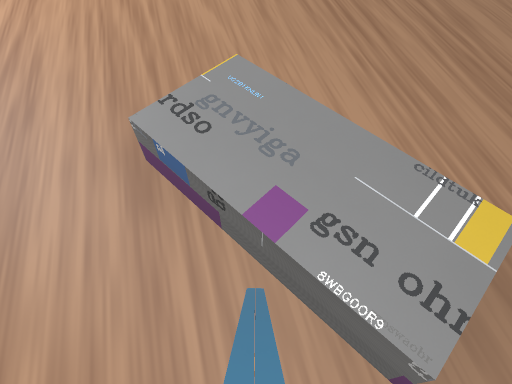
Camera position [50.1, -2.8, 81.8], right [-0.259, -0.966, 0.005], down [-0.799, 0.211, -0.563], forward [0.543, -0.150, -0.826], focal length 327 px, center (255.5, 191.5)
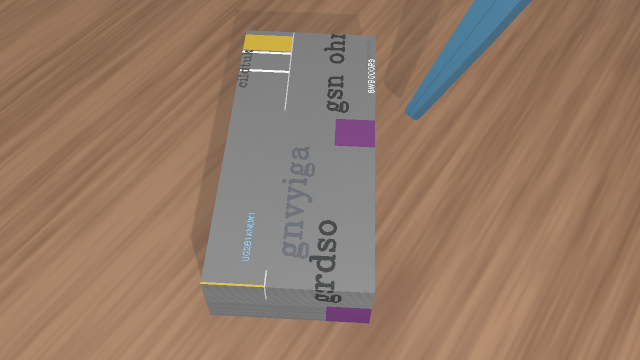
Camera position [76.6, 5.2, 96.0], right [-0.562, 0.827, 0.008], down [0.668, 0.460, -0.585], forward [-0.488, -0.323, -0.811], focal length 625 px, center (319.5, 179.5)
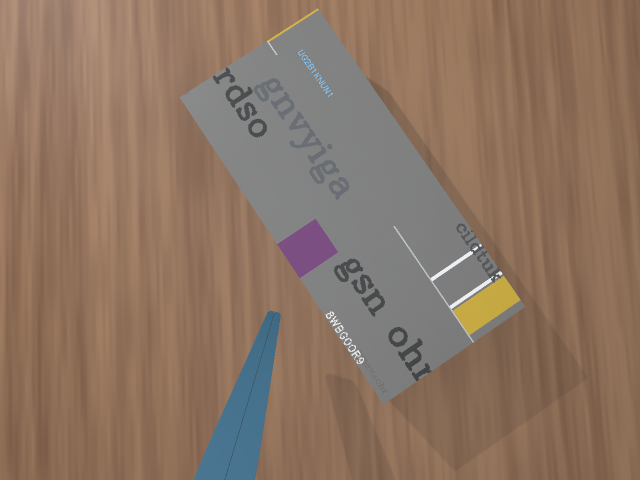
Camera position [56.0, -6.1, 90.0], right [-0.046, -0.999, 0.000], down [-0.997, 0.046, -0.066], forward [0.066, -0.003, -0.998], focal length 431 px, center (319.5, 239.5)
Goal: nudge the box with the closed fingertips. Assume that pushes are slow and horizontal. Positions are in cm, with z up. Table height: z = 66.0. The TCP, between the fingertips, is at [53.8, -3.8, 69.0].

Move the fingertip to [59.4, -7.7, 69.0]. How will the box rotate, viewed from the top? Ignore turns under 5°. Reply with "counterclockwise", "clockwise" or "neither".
neither

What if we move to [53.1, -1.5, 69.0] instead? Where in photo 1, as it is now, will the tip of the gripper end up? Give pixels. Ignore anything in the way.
[199, 332]

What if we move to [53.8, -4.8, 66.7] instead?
[275, 307]

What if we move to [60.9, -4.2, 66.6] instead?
[229, 186]

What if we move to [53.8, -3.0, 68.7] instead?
[234, 305]
